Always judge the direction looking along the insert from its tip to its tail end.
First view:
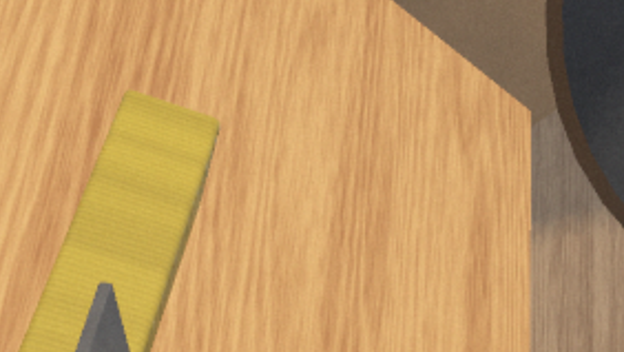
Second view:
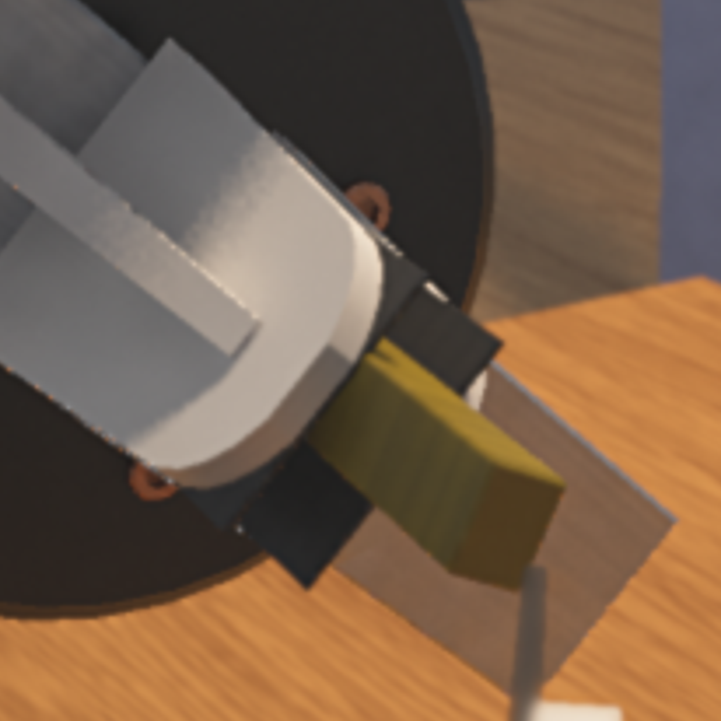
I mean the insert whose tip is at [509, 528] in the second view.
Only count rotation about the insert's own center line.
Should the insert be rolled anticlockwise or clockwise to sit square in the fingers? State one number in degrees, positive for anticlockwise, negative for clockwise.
-18
